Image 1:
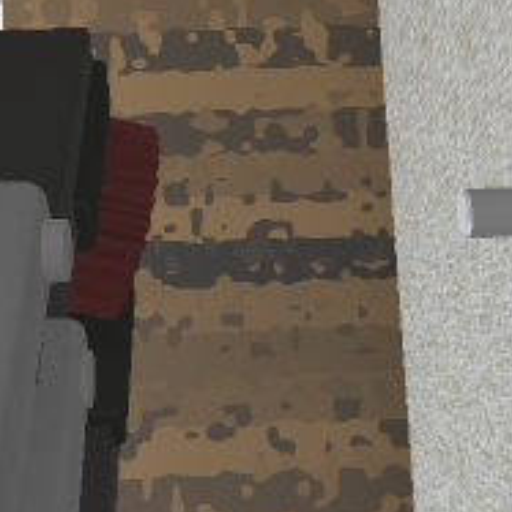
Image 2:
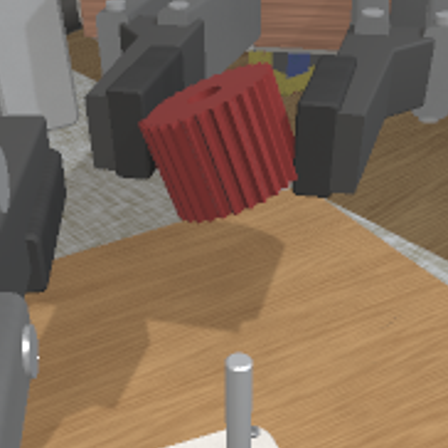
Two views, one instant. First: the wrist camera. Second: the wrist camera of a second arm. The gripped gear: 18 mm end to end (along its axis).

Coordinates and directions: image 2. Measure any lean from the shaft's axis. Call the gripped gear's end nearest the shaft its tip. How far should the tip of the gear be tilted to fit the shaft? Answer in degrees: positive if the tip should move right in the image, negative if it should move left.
-20°

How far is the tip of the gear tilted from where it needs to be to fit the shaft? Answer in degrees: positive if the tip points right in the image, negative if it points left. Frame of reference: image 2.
+20°

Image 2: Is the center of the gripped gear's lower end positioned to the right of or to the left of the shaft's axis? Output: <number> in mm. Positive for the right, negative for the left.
-0.1

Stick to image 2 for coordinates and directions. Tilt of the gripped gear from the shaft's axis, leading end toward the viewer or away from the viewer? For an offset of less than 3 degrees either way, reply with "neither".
Toward

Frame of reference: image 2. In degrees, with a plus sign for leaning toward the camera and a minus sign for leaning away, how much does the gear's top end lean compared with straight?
-7°

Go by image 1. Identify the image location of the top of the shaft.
(462, 213)

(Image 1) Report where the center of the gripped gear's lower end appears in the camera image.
(131, 221)

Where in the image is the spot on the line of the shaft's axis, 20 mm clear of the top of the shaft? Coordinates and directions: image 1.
(310, 219)

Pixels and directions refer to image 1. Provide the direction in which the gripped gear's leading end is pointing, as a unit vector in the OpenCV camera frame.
[0.93, 0.23, 0.29]

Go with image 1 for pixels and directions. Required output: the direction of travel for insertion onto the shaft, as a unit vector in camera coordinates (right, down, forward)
[1.00, -0.03, 0.03]

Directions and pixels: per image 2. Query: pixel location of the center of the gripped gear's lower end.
(239, 188)

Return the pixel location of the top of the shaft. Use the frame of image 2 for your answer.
(238, 360)

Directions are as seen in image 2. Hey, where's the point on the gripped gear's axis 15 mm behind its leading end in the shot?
(210, 112)

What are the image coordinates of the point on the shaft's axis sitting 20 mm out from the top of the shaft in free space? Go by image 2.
(239, 288)

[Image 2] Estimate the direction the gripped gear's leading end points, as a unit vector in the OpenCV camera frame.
[0.38, 0.76, 0.53]

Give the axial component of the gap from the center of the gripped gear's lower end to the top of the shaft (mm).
43.3 mm

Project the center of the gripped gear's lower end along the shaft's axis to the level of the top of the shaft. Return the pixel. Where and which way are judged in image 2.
(238, 362)

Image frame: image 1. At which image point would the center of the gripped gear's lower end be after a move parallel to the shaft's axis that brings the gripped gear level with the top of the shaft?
(461, 210)

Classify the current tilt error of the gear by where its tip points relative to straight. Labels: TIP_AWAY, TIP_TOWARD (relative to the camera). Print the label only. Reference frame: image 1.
TIP_AWAY

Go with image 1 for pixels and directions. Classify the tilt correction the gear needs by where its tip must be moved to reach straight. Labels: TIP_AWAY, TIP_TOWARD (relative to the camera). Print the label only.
TIP_TOWARD
